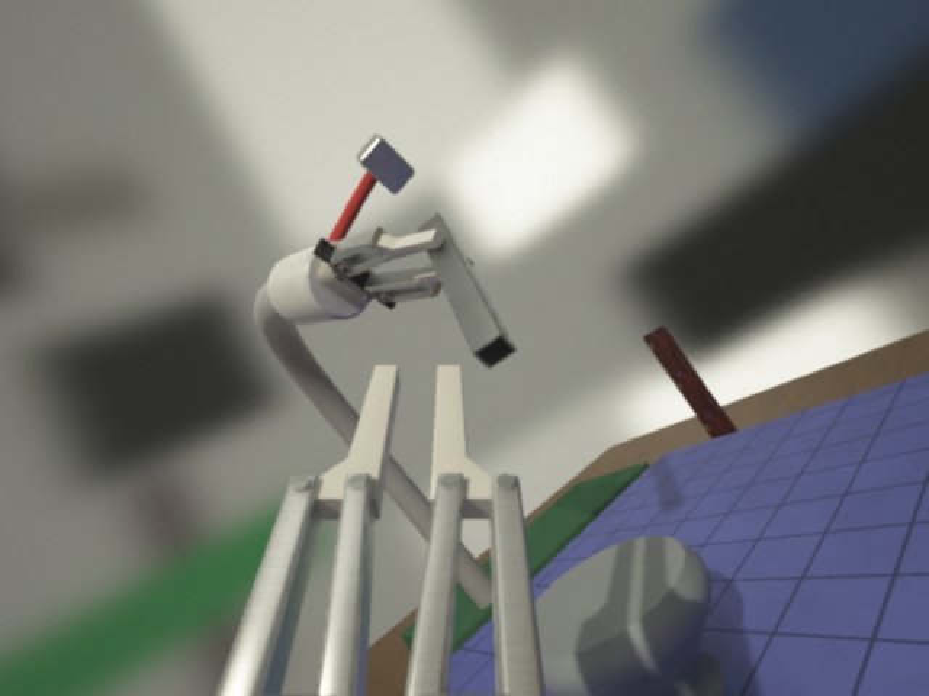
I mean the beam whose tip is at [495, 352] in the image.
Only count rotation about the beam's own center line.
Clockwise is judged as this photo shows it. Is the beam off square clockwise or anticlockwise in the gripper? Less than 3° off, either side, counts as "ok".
Clockwise
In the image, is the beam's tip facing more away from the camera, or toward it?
Toward
